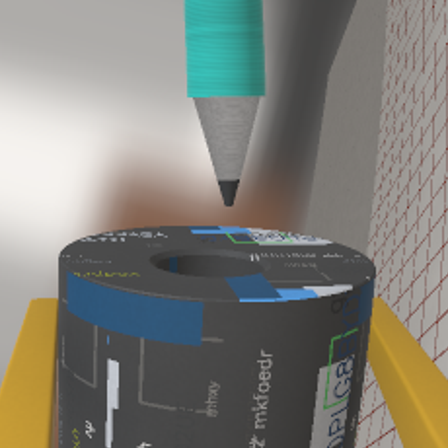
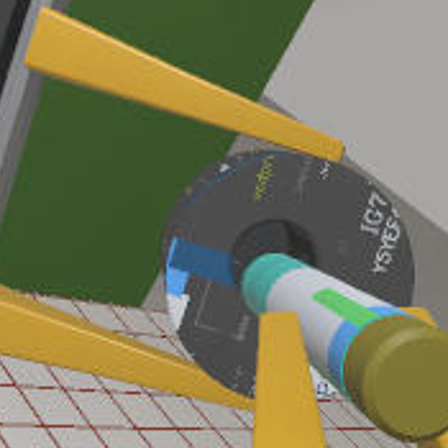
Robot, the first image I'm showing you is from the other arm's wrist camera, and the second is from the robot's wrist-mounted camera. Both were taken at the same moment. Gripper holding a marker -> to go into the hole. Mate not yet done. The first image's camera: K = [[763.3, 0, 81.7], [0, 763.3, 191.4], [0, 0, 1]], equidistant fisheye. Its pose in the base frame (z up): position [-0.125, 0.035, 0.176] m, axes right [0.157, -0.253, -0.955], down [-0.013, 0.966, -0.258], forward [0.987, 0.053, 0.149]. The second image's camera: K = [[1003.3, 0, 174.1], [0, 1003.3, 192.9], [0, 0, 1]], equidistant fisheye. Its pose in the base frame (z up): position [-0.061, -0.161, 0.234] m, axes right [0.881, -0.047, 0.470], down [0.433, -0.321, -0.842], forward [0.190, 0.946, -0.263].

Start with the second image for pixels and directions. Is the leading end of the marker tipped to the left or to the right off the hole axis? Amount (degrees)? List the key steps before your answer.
Leading end at (259, 275)
50 mm back along its center line: (307, 308)
If it were straight, that would be at (294, 319)
The difference has a component of 12.8 px to the right
At about 5.84 px/mm, that's 12.8 / 5.84 = 2.2 mm
Its rear end leans asin(2.2 / 50) = 3° that way, so its leading end points to the left
=> 3 deg left
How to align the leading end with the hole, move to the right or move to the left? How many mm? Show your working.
Leading end at (259, 275), hole at (275, 266)
Gap along the axis ≈ 10.8 mm
Pushed straight in, it lands at (253, 268)
Its miss has a component of 21.2 px to the left
Scale that way ≈ 4.34 px/mm
Offset = 21.2 / 4.34 = 4.9 mm
=> 4.9 mm right
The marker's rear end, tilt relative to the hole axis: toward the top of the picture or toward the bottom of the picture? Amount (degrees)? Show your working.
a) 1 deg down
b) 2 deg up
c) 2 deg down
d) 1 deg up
Leading end at (259, 275)
50 mm back along its center line: (307, 308)
If it were straight, that would be at (294, 319)
The difference has a component of 10.2 px toward the top of the picture
At about 5.82 px/mm, that's 10.2 / 5.82 = 1.8 mm
Its rear end leans asin(1.8 / 50) = 2° that way, so its leading end points toward the bottom of the picture
=> b
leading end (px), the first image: (228, 206)
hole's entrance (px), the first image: (210, 261)
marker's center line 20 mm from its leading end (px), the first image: (226, 87)
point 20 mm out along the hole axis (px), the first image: (214, 149)
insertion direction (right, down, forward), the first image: [-0.01, 0.99, 0.15]
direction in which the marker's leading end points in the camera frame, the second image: [-0.08, -0.03, 1.00]
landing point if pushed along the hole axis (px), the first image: (226, 268)
